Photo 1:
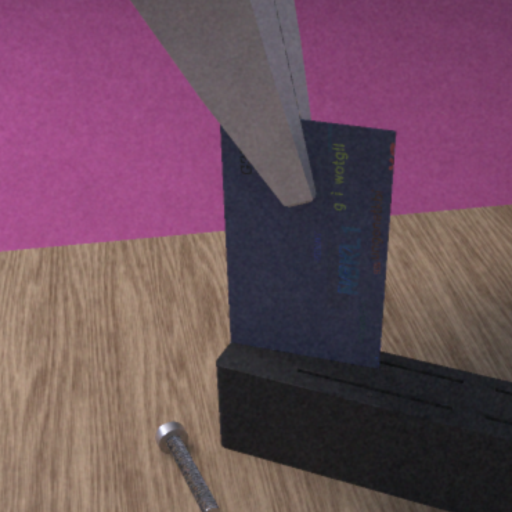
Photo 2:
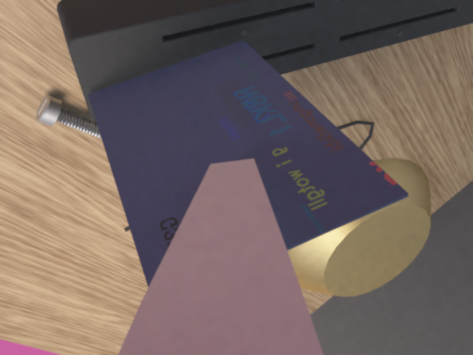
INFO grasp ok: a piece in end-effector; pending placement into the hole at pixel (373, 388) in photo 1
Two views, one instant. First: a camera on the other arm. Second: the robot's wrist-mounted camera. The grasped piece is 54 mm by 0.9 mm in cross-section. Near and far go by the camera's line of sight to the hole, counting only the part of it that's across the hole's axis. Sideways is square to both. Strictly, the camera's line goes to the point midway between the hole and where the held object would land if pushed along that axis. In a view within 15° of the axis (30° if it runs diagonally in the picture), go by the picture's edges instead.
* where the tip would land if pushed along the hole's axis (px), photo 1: (303, 358)
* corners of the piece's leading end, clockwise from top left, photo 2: (91, 92), (239, 41), (239, 43), (92, 95)
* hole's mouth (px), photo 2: (245, 63)
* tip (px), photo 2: (168, 67)
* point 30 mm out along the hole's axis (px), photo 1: (378, 314)

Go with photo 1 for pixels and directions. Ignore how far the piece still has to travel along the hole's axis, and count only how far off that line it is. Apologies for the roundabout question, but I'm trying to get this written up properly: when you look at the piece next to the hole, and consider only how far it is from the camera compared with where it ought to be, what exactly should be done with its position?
Move it closer to the camera

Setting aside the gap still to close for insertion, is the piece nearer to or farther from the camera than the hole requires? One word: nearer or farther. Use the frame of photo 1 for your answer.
farther
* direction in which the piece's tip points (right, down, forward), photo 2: [-0.38, -0.58, 0.73]
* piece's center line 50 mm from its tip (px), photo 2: (222, 148)
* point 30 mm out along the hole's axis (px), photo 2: (284, 102)

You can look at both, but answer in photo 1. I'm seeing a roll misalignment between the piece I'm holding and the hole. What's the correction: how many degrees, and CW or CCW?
6° CW

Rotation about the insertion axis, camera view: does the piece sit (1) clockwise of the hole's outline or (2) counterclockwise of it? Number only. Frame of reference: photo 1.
2
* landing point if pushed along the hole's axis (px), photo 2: (166, 65)
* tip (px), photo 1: (303, 354)
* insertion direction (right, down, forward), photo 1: [-0.01, 0.80, 0.60]

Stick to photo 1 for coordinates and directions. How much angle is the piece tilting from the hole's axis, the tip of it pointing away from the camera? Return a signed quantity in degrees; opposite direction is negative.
0

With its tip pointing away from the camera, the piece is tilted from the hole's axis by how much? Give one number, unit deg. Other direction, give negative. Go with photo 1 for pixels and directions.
0

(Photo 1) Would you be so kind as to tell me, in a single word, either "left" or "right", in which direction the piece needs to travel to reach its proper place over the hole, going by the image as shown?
right

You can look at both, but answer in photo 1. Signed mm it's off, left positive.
24.3 mm
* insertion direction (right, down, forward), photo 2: [-0.38, -0.58, 0.73]
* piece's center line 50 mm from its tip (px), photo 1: (305, 228)

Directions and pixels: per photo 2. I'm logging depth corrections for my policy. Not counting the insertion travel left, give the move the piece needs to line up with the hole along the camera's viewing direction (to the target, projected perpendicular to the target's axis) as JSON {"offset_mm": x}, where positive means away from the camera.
{"offset_mm": 19.5}

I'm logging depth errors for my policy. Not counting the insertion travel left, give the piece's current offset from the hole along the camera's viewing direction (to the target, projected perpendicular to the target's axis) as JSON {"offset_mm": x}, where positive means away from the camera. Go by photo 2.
{"offset_mm": -19.5}
